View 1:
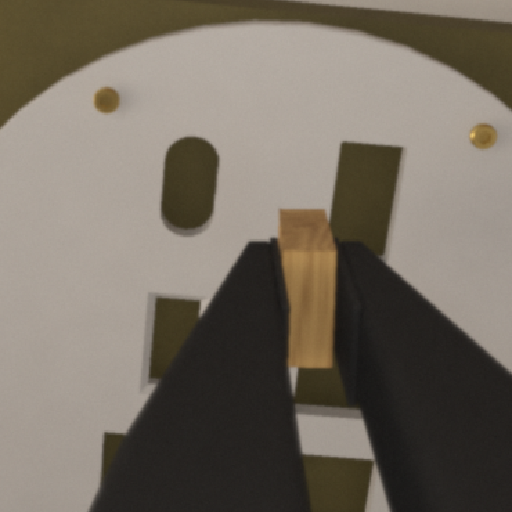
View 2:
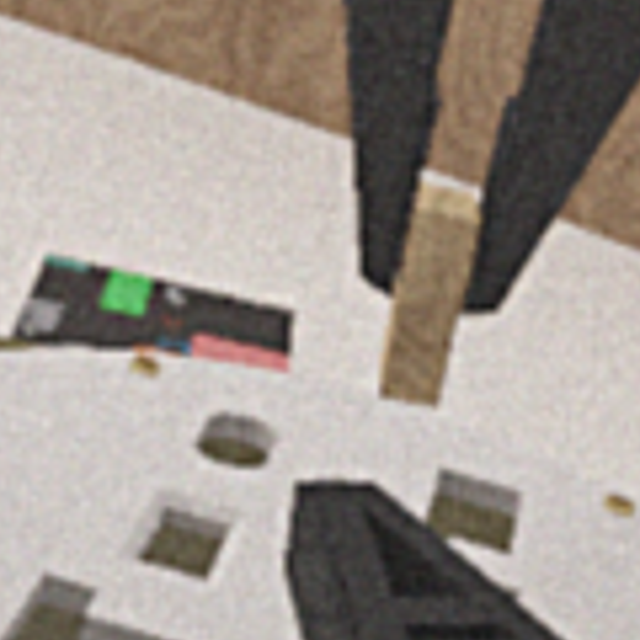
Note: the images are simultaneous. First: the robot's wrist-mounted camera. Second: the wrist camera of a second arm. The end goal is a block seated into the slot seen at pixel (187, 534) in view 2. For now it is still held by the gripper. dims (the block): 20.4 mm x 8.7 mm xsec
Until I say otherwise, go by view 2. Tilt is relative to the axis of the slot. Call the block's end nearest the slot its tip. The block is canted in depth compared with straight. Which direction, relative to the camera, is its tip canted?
Toward the camera
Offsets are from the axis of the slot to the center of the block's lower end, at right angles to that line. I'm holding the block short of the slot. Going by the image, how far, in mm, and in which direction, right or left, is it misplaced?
24.2 mm, right
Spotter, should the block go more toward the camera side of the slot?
Yes
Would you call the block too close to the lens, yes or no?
No
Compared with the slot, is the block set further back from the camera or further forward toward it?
Further back
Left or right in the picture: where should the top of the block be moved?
Right
